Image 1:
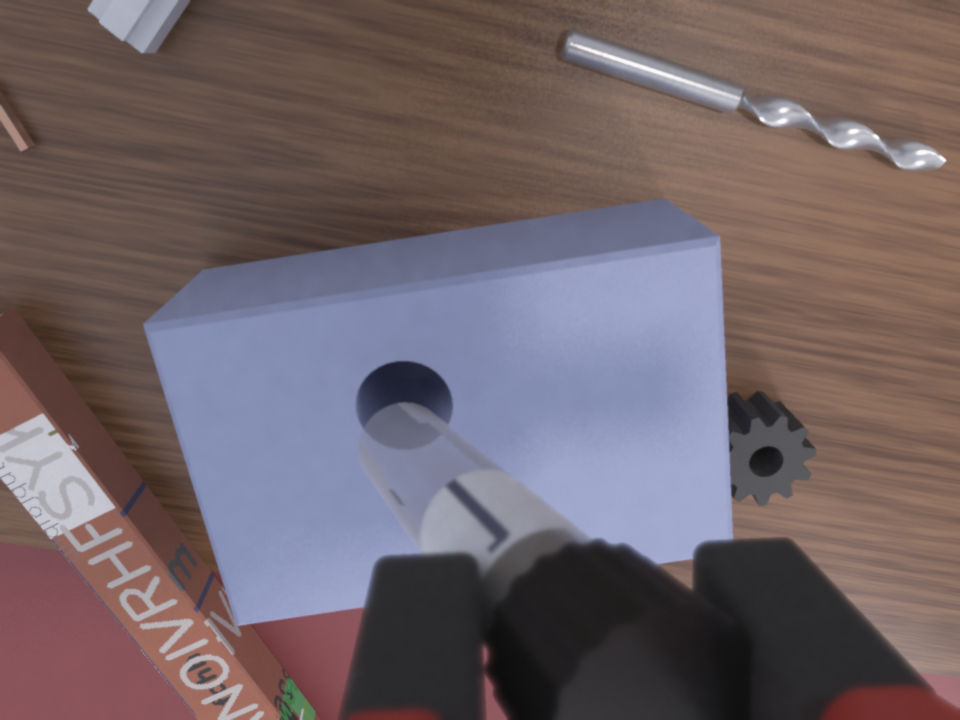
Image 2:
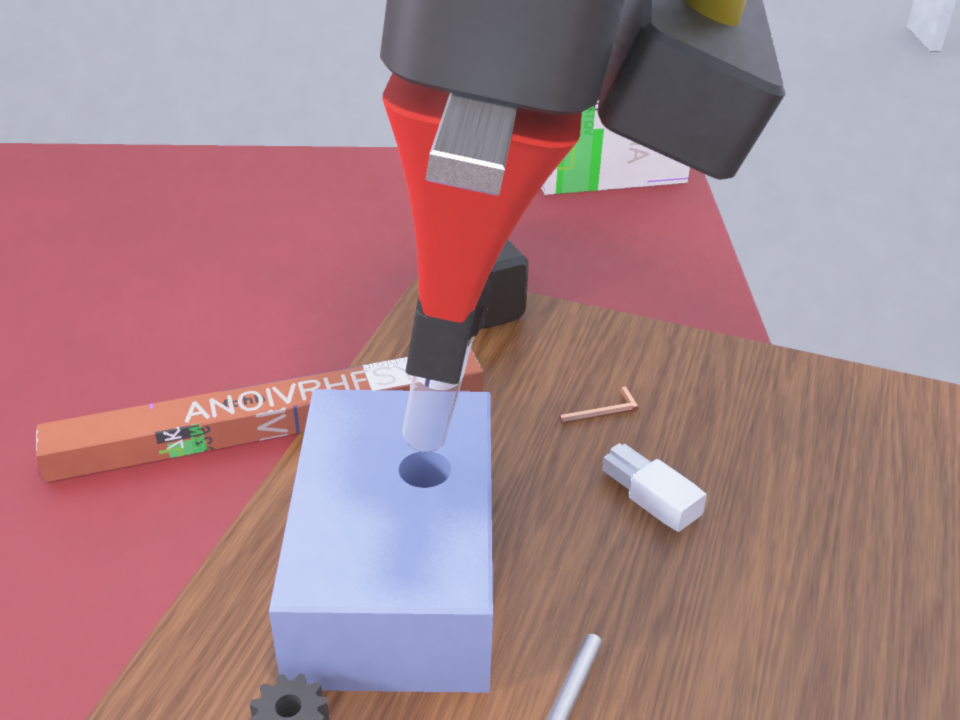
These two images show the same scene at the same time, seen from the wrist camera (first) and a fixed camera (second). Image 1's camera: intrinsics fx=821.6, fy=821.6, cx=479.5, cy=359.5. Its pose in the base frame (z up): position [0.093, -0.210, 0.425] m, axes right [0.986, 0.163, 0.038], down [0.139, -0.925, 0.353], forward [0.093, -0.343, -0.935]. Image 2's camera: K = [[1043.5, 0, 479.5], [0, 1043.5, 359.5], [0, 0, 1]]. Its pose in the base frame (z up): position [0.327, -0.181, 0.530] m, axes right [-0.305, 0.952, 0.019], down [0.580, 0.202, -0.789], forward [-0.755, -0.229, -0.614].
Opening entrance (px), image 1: [404, 406]
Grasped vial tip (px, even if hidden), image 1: [401, 445]
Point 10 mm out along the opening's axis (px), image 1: [401, 430]
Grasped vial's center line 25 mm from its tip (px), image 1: [446, 493]
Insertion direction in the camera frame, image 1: [-0.04, -0.35, 0.93]
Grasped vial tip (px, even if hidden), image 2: [424, 433]
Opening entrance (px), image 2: [424, 469]
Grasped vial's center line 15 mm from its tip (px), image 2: [430, 410]
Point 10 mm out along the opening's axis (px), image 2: [424, 446]
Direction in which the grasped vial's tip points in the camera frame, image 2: [-0.15, 0.55, 0.82]
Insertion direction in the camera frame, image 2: [-0.02, 0.79, 0.61]
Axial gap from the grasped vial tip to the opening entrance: 15.8 mm
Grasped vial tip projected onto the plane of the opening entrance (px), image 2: [425, 469]
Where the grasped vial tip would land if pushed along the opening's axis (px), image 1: [406, 405]

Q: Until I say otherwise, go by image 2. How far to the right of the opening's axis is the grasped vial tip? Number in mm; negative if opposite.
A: 0.1

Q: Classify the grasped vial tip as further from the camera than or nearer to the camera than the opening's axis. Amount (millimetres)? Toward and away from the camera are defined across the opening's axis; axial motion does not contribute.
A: Nearer, 0.3 mm

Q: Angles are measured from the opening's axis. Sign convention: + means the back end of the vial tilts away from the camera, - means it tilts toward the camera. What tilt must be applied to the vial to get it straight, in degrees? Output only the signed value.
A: +19

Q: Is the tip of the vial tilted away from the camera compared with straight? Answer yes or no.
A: yes

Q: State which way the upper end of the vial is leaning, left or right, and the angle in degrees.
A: Right, 7 degrees

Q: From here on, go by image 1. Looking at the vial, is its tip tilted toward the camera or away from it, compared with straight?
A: away

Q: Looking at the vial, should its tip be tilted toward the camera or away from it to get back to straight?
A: toward

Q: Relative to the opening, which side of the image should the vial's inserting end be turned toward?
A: Right

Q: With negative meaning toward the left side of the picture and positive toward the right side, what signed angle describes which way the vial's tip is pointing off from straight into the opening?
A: -15°
